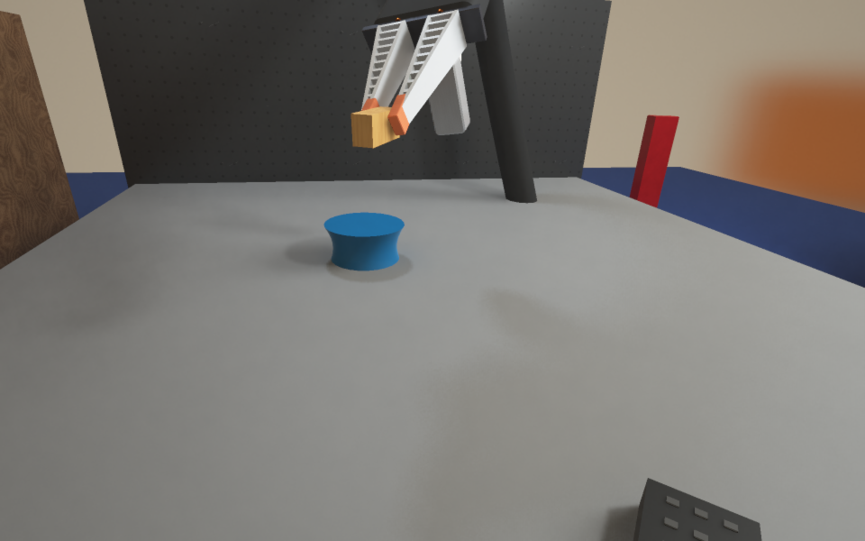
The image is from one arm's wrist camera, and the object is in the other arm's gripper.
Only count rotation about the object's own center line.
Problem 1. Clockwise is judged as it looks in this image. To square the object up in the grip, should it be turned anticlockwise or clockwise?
anticlockwise

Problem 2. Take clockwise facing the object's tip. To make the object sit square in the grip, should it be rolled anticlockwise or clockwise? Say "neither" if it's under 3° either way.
anticlockwise
